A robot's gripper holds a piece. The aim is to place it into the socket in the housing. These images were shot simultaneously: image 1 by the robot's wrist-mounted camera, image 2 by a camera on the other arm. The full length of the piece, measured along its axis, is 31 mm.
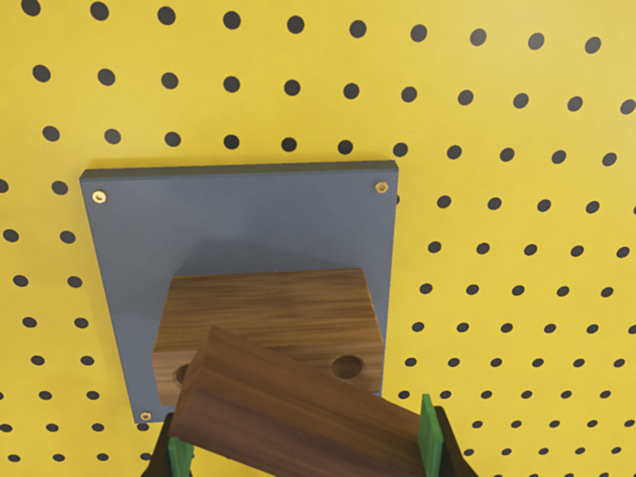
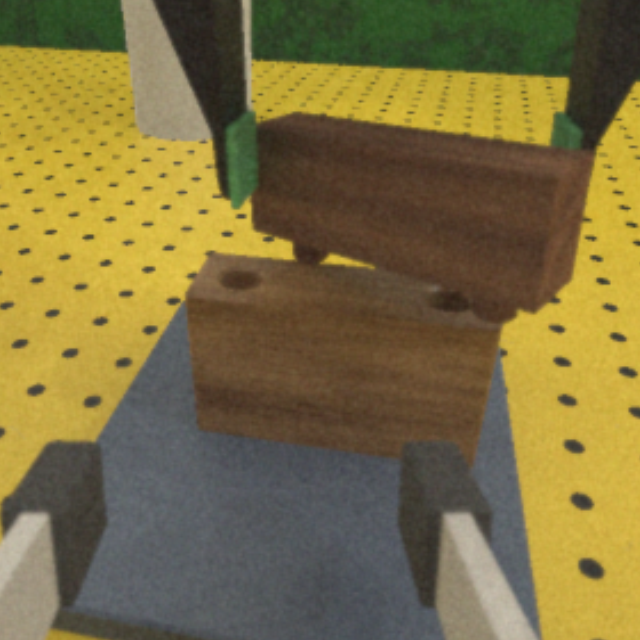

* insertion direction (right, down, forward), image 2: [0.01, 0.86, 0.51]
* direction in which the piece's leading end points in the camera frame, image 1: [-0.03, -0.43, 0.90]
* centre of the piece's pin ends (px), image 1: (308, 376)
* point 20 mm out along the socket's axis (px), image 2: (346, 202)
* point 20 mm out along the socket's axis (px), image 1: (270, 428)

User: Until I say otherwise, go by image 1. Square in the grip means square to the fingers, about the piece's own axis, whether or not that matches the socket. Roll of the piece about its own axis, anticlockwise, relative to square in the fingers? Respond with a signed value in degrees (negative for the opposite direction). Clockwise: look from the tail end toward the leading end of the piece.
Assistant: -30
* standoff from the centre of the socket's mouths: 2 mm
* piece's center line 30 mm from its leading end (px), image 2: (399, 142)
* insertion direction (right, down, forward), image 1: [-0.08, -0.49, 0.87]

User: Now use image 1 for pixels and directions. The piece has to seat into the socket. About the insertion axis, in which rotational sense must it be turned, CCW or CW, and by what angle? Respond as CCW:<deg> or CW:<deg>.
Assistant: CCW:30

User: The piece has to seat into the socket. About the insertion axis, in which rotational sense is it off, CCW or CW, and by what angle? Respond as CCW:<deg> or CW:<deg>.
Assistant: CW:30
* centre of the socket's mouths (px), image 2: (341, 287)
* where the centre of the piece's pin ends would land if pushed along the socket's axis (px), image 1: (307, 371)

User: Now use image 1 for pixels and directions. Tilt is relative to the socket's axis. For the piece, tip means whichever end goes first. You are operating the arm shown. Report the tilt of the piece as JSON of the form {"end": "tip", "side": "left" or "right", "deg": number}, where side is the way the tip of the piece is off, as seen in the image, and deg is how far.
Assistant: {"end": "tip", "side": "right", "deg": 3}

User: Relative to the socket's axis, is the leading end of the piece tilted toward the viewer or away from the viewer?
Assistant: away

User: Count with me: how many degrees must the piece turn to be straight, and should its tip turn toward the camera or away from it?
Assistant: 4 degrees, toward the camera.
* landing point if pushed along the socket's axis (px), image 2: (392, 292)
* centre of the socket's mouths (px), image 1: (270, 373)
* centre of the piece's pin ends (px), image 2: (393, 283)
